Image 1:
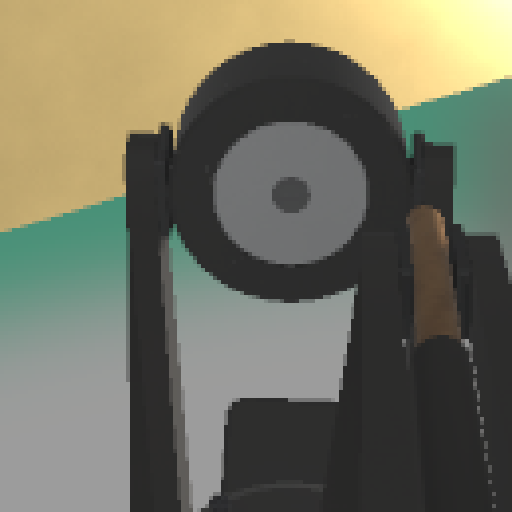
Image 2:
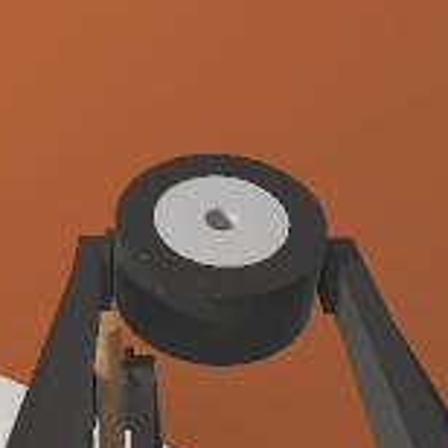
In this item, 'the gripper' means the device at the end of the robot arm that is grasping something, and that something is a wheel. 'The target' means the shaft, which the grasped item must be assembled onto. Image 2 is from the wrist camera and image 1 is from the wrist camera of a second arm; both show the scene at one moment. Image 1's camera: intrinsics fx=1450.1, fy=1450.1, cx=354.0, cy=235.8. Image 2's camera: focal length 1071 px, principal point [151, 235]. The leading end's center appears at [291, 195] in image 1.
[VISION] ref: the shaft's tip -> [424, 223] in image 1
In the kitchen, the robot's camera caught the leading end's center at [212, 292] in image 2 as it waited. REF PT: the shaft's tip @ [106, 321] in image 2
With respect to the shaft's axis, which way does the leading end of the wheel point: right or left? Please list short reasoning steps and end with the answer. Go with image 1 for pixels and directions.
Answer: Leading end at [291, 195]
10 mm back along its center line: [290, 171]
If it were straight, that would be at [293, 173]
The difference has a component of 2.6 px left
At about 6.16 px/mm, that's 2.6 / 6.16 = 0.4 mm
Its back end leans asin(0.4 / 10) = 2° that way, so its leading end points right
Answer: Right
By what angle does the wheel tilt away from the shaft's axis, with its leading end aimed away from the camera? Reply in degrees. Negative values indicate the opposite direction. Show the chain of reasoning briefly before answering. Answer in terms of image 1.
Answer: Leading end at [291, 195]
10 mm back along its center line: [290, 171]
If it were straight, that would be at [293, 173]
The difference has a component of 2.2 px toward the camera
At about 5.82 px/mm, that's 2.2 / 5.82 = 0.4 mm
Its back end leans asin(0.4 / 10) = 2° that way, so its leading end points away from the camera
Answer: 2
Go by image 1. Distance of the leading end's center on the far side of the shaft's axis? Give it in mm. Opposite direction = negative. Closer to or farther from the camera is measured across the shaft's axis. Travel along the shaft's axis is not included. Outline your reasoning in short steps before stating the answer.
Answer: Image 1: leading end at [291, 195], shaft at [424, 223]
Image 2: leading end at [212, 292], shaft at [106, 321]
Let g be the gap along the axis, d the offset away from image 1's camera, and s the offset to the right in image 1
s ≈ -20.5 mm
In image 1 it looks 6.9 mm out along the axis: 0.37 g - 0.92 d - 0.12 s = 6.9
In image 2 it looks 4.6 mm out along the axis: 0.65 g - 0.75 d + 0.09 s = 4.6
Solving: g = 8.1 mm, d = -1.6 mm
Answer: -1.6
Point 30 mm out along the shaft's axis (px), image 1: [416, 159]
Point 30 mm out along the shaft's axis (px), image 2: [102, 210]
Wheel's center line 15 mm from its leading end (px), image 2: [219, 235]
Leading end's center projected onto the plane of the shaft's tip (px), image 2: [211, 319]
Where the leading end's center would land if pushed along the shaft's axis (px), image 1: [288, 213]
